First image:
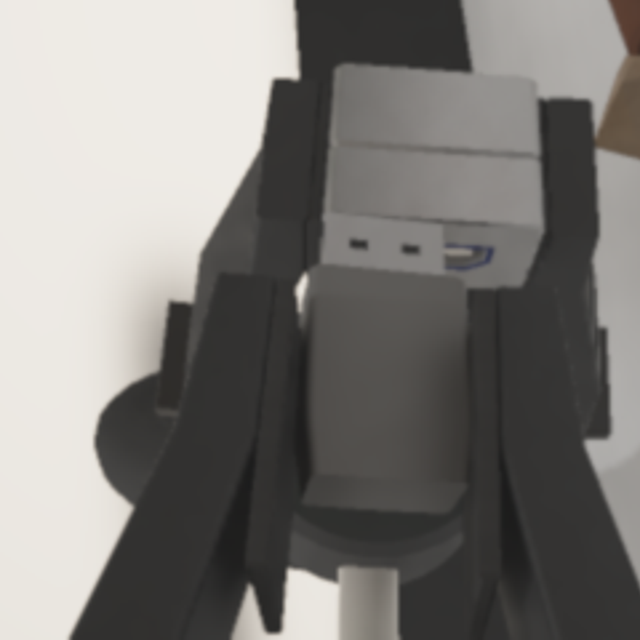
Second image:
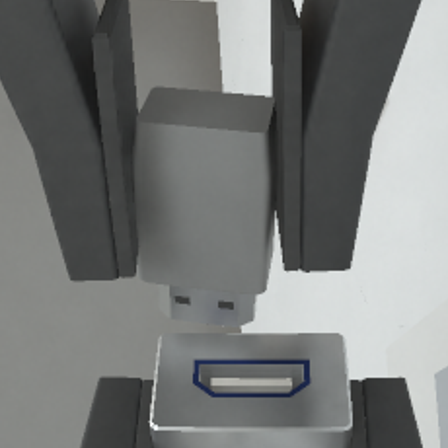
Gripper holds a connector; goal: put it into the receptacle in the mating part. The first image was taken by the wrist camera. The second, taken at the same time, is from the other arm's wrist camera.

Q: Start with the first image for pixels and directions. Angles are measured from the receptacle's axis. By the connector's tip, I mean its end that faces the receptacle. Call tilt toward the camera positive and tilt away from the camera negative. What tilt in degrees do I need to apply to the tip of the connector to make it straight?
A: +4°
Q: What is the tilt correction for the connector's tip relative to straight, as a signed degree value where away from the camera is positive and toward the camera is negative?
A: -4°
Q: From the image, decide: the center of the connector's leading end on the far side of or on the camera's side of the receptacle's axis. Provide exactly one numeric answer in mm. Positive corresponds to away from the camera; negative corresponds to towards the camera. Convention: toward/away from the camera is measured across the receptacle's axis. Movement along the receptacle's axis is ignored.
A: -11
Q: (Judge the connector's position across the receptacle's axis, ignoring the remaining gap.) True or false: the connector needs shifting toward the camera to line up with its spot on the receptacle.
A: False
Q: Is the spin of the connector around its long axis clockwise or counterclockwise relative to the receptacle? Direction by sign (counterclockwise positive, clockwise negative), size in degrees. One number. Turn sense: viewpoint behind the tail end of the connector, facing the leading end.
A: -7
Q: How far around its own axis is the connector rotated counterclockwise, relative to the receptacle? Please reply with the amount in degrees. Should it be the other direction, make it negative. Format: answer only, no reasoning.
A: -7
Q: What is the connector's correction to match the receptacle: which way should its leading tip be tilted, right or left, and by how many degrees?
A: Right, 2 degrees
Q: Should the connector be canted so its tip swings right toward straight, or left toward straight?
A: Right
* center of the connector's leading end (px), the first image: x=381, y=227
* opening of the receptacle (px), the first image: x=428, y=255
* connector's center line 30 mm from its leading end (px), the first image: x=383, y=459
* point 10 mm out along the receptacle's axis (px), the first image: x=426, y=326
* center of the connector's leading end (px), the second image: x=206, y=314
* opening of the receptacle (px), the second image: x=251, y=378
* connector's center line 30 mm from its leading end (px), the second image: x=206, y=137
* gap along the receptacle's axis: 2 mm
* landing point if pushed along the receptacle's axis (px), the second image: x=207, y=324
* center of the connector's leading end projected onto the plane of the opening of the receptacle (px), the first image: x=381, y=212
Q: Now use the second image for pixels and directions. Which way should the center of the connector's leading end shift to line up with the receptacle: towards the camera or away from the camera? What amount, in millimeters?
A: towards, 11 mm
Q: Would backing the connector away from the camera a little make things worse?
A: Yes
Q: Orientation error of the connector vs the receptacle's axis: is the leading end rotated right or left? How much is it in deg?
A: left, 2°
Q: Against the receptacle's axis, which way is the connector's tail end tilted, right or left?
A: right
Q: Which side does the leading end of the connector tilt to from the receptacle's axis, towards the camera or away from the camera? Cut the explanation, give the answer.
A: towards
